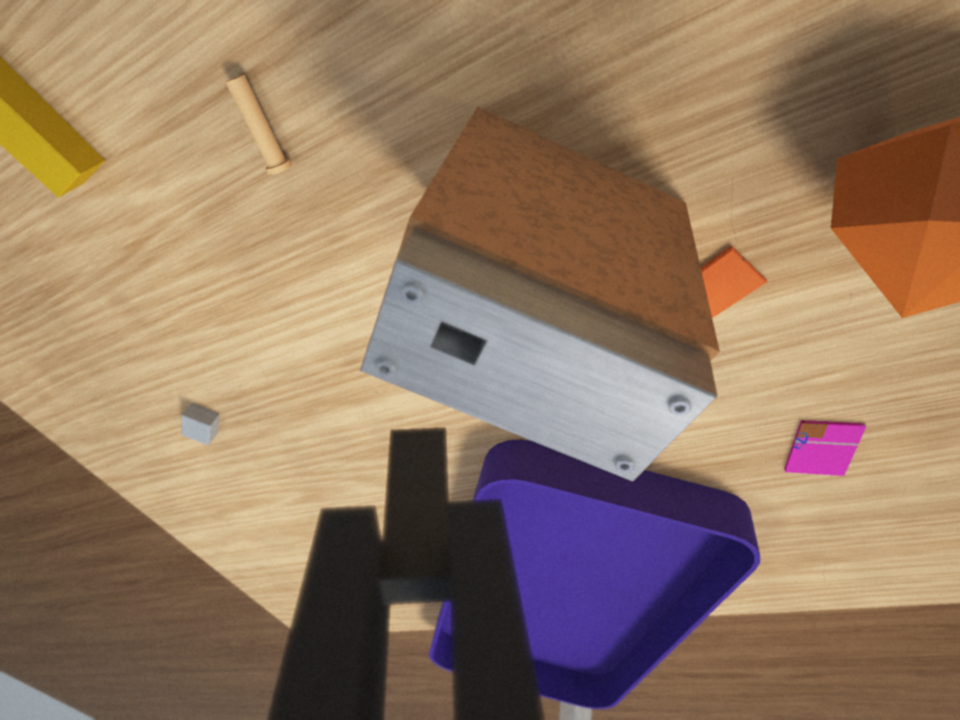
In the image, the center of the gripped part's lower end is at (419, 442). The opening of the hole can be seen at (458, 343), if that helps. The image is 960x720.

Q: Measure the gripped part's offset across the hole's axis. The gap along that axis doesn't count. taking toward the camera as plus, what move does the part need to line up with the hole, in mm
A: +0.8 mm
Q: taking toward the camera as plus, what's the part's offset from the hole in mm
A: -0.8 mm
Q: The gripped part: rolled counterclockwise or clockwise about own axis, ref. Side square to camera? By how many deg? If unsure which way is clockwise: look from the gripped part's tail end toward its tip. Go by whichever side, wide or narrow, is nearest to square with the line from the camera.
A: 4° counterclockwise
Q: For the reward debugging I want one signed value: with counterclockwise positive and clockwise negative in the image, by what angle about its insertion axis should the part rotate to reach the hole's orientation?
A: -20°
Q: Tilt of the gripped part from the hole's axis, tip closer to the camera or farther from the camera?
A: Farther
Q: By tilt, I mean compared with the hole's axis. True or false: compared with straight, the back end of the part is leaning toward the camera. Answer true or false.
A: true
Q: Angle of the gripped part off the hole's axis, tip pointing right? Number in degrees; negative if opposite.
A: -14
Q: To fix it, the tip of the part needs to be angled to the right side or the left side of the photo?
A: It needs to be angled to the right side.
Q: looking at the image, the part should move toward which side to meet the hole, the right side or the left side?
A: the right side
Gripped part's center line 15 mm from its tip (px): (418, 514)
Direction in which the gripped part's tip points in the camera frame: [-0.06, -0.64, 0.77]
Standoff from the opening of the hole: 27.9 mm
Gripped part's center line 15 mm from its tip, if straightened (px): (394, 512)
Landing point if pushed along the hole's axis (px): (453, 345)
